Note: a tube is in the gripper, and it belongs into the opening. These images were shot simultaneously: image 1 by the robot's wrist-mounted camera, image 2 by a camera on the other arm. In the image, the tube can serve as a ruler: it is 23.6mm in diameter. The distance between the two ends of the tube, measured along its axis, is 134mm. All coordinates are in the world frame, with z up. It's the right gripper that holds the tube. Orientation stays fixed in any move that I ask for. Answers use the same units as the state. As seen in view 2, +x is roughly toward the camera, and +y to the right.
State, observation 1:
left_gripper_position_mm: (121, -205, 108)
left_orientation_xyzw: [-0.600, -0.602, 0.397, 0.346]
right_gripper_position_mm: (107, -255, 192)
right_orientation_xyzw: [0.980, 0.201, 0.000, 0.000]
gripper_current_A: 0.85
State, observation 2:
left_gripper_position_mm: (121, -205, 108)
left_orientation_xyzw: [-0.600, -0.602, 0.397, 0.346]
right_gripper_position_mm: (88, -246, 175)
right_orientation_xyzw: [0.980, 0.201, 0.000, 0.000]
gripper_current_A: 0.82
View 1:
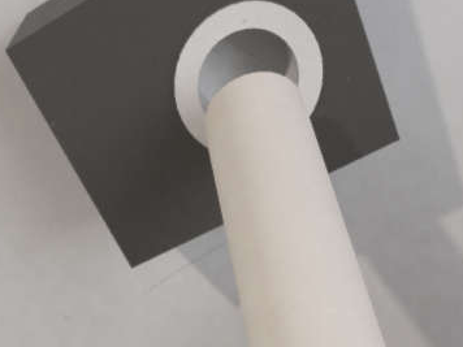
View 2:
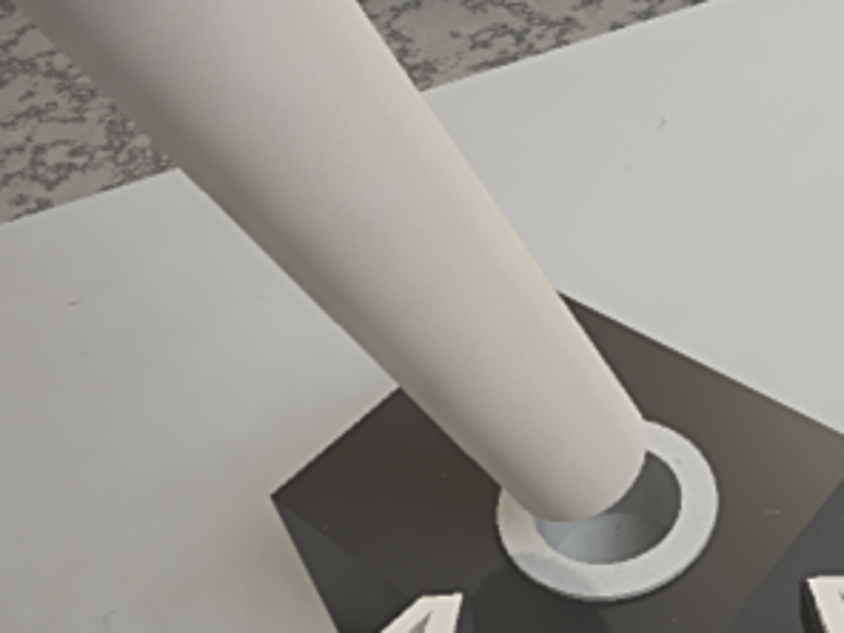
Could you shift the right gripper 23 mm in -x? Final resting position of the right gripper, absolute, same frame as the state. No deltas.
(65, -246, 175)

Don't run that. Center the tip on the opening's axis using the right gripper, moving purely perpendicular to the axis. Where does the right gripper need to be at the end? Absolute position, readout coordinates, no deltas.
(86, -243, 175)
